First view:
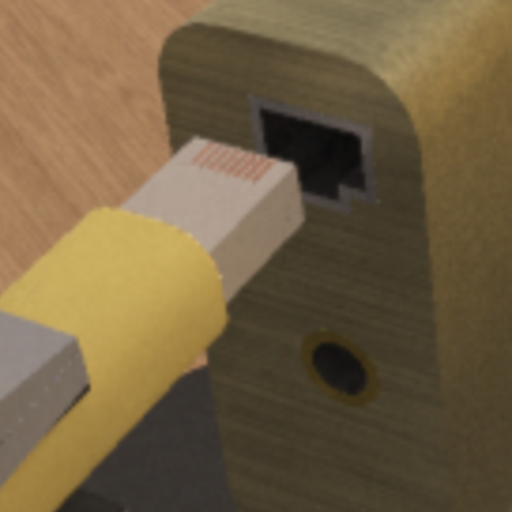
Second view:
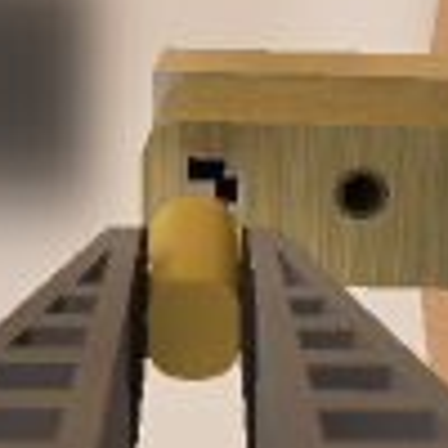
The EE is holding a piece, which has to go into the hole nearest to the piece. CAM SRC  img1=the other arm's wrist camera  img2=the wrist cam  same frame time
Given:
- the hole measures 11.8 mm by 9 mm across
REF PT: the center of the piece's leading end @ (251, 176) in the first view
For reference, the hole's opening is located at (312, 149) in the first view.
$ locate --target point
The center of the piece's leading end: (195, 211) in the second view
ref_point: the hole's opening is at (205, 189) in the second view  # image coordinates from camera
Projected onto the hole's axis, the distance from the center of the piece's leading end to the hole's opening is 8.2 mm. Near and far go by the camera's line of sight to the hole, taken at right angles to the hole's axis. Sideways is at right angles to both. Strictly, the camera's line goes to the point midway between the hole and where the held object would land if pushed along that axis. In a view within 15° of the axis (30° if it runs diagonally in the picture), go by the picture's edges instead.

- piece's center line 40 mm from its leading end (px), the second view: (193, 304)
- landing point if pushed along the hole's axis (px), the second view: (198, 197)
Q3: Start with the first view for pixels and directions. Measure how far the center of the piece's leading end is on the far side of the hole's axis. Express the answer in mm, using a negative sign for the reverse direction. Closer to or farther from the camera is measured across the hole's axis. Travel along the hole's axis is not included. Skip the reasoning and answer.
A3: 0.0
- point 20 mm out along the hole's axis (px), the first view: (193, 259)
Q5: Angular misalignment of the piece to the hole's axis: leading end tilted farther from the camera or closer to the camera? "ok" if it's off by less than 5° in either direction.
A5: ok
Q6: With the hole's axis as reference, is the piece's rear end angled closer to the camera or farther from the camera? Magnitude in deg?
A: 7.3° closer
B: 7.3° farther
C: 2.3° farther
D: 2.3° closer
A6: C
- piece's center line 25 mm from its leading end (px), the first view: (90, 337)
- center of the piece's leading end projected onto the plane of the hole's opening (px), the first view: (298, 133)
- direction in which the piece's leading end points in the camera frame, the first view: [0.49, -0.55, 0.68]
